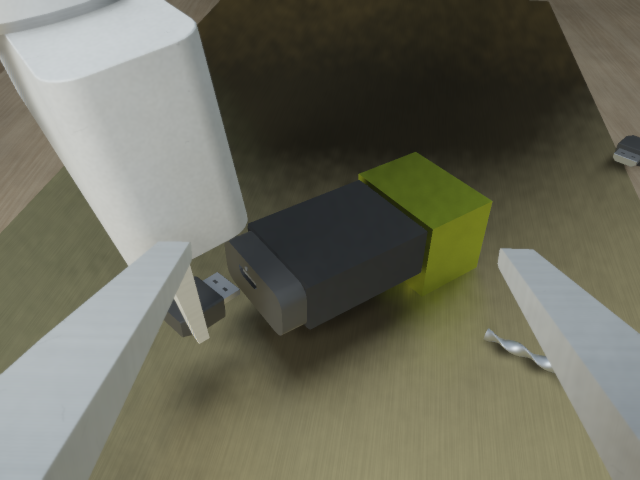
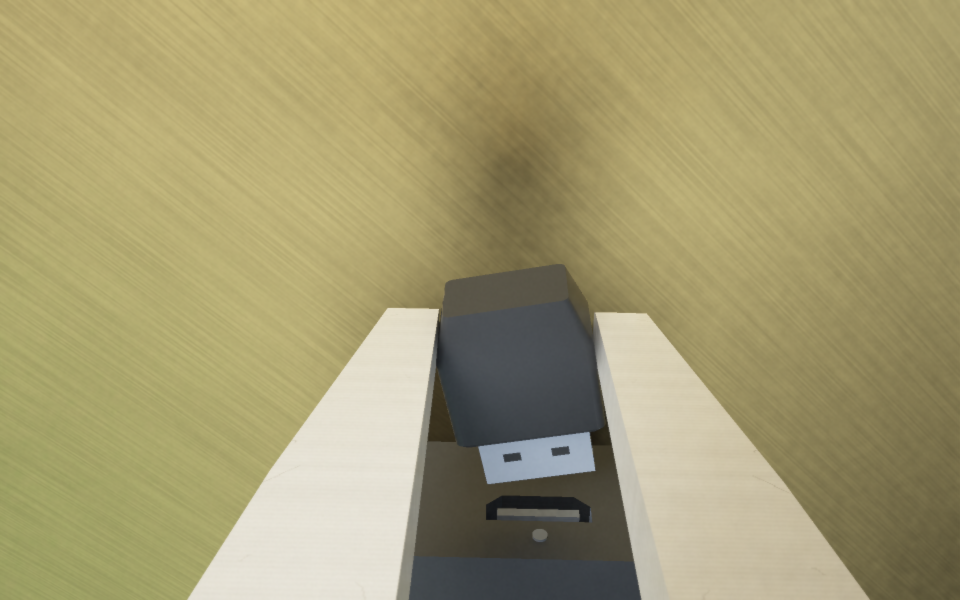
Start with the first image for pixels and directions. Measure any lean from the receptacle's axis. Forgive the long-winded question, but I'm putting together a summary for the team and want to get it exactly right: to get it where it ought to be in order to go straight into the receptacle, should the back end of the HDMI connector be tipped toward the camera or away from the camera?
Away
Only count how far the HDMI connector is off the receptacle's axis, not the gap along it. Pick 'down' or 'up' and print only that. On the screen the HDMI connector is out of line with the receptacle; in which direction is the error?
up
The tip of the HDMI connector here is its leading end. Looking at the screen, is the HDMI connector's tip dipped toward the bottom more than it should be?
No
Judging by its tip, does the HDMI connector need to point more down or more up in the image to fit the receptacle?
down
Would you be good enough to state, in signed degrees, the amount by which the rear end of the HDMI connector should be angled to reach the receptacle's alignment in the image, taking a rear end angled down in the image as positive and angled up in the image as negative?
-7°
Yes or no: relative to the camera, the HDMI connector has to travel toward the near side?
No
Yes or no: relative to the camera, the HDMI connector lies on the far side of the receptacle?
No
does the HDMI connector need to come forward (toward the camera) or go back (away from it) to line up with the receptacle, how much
back, 1 mm
